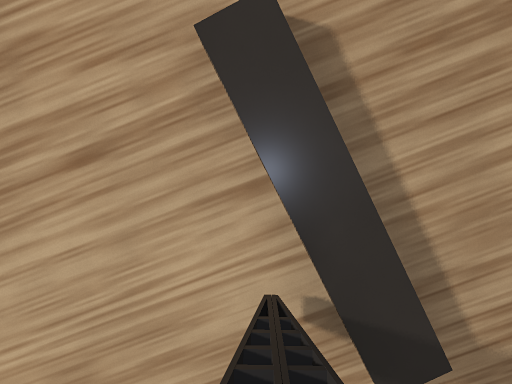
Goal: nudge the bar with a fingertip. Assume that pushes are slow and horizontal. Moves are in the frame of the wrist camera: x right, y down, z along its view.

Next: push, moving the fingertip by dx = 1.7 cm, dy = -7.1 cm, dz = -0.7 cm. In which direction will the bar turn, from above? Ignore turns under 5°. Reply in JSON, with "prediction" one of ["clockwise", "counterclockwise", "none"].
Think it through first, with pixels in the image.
The push goes from (270, 308) to (301, 182).
In the image, it goes mostly up.
The center of mass is at (325, 204).
The push's line passes left of the center of mass.
Pushing up, left of the center of mass, turns it clockwise.
Answer: {"prediction": "clockwise"}
